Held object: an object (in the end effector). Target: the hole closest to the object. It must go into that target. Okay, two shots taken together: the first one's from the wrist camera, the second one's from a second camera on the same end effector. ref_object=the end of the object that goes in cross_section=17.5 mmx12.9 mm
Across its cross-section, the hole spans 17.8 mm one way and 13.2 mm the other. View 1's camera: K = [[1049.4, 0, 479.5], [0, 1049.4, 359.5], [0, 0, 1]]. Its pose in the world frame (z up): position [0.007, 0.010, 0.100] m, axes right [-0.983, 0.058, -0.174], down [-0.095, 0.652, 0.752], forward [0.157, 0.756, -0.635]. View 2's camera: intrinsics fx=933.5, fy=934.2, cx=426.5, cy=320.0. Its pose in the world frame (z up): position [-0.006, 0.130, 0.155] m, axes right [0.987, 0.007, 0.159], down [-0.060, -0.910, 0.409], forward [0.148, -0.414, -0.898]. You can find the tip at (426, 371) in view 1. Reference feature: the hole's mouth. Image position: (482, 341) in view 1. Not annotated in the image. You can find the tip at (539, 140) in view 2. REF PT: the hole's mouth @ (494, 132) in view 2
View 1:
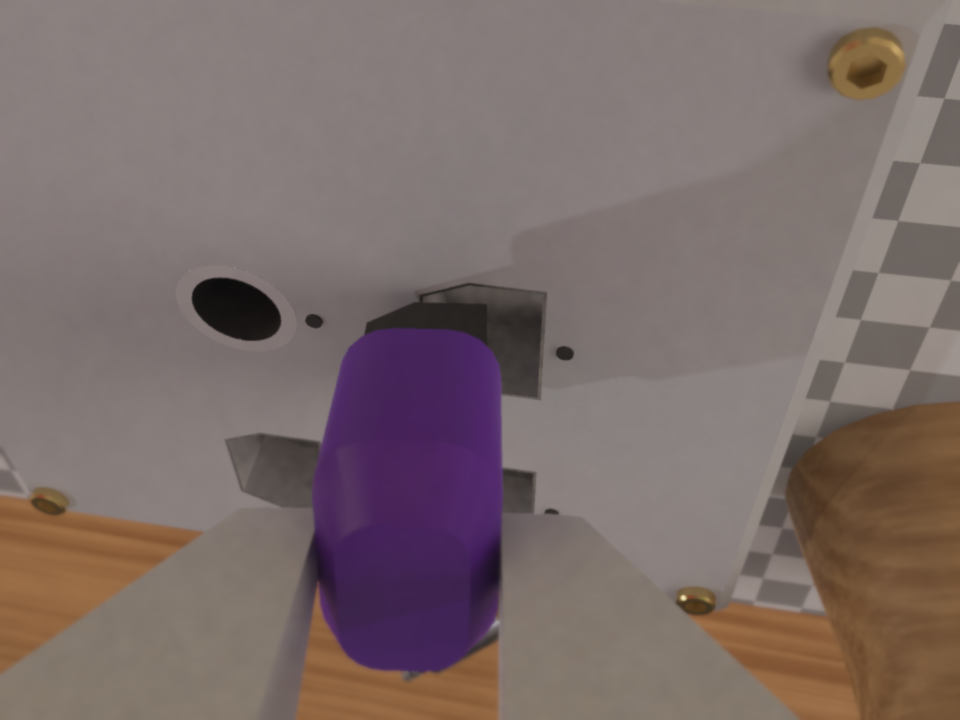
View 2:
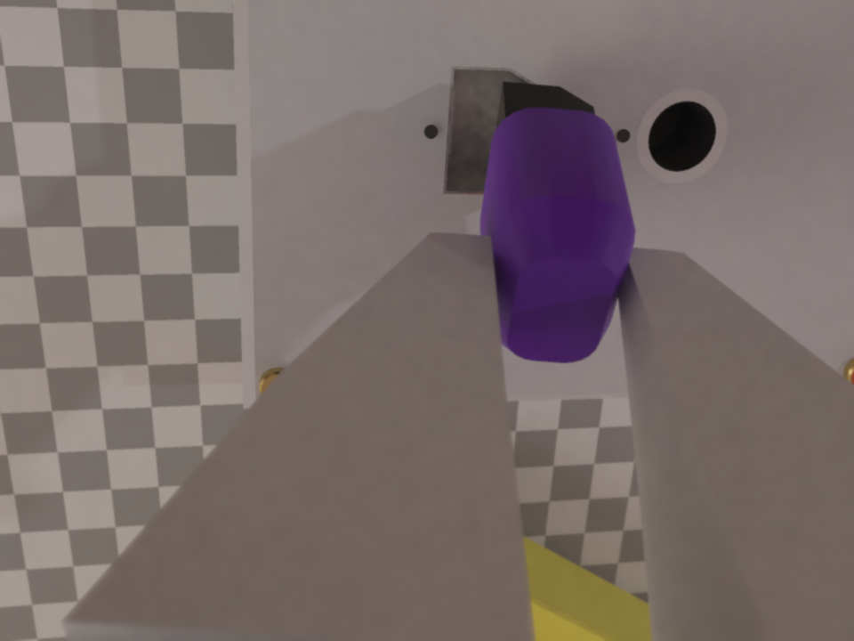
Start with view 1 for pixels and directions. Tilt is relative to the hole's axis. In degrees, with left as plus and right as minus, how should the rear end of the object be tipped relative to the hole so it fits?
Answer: +5°
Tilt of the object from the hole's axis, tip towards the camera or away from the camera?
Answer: away
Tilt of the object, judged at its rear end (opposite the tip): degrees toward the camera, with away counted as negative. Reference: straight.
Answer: 21°
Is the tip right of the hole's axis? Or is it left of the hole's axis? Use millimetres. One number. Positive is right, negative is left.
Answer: -5.2
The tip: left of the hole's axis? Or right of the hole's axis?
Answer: left
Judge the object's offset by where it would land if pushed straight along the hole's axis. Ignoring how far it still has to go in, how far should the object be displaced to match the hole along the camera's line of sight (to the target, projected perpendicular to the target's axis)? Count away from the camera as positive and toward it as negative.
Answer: -1.2 mm
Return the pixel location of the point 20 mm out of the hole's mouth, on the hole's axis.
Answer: (448, 488)
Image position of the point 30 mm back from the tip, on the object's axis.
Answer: (408, 551)
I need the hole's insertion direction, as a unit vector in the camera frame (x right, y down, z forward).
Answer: [0.17, -0.75, 0.64]
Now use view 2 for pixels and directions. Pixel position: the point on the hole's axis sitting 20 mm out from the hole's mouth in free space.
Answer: (529, 169)
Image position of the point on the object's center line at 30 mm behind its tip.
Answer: (555, 277)
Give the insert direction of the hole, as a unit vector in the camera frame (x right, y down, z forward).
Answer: [-0.16, -0.41, 0.90]
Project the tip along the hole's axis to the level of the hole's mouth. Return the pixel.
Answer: (530, 131)
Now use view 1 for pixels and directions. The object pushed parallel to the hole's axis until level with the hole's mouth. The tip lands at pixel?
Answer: (436, 337)
